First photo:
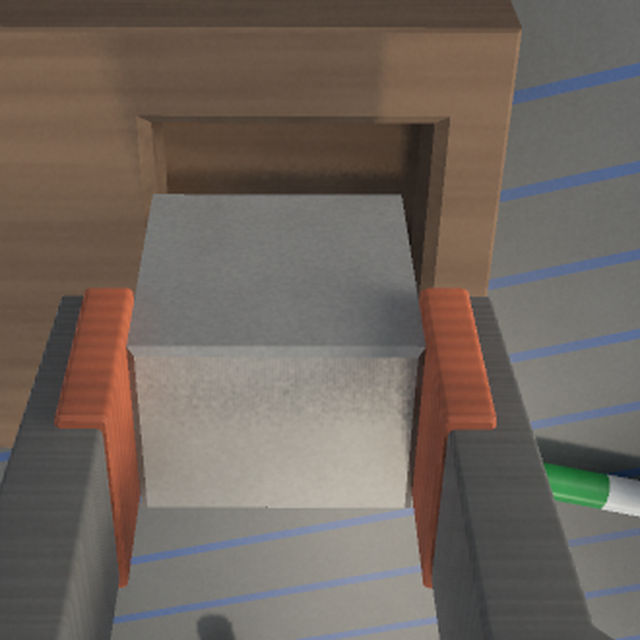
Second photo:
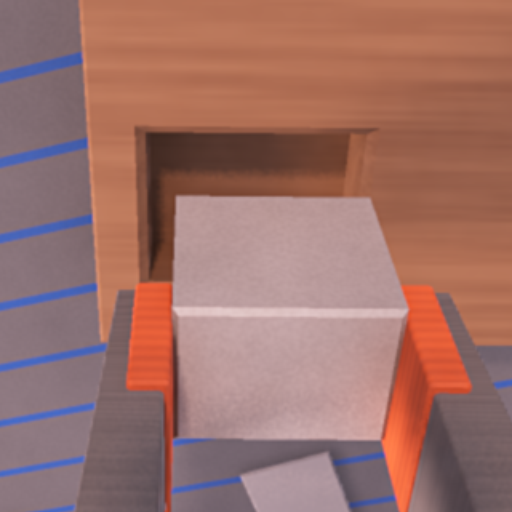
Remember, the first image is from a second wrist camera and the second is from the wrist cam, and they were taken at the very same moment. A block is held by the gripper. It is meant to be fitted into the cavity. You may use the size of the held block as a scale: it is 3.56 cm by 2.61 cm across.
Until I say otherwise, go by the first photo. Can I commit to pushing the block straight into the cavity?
Yes. It's lined up and straight, so guide it straight in.
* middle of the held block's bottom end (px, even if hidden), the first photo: (277, 269)
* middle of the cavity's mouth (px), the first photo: (292, 226)
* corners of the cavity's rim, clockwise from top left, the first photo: (150, 128), (436, 128), (419, 315), (163, 314)
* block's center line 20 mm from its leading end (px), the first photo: (276, 345)
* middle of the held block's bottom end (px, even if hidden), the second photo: (268, 256)
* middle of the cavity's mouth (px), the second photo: (252, 216)
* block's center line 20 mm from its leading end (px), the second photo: (275, 313)
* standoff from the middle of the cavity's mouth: 14.8 mm
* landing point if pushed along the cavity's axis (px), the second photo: (263, 221)
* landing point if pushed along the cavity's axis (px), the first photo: (277, 220)

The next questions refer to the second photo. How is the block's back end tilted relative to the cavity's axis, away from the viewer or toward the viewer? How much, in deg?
0°
